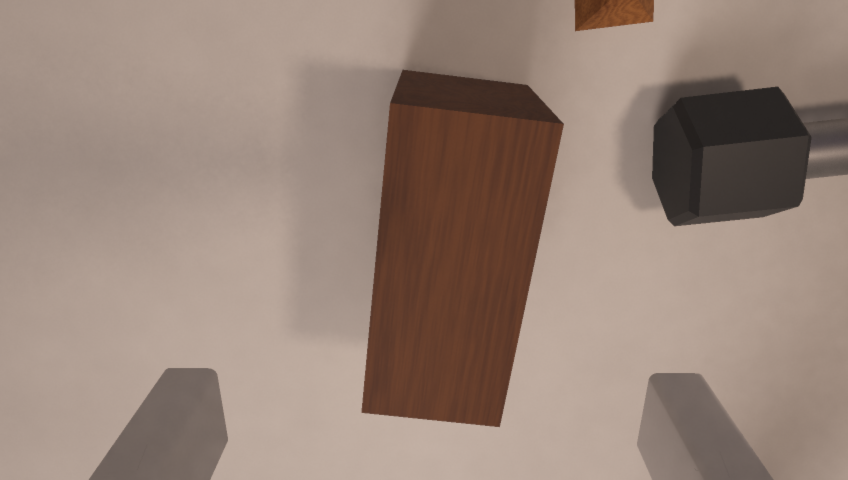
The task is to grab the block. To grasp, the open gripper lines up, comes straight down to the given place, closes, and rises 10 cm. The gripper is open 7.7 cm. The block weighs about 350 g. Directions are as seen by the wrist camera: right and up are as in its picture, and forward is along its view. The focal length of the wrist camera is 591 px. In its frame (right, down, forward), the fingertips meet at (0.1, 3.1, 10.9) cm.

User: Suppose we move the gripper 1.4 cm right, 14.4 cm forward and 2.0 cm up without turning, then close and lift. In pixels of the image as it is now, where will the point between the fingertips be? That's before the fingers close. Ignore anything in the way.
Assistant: (459, 266)

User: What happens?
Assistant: It's held firmly, and lifts cleanly.
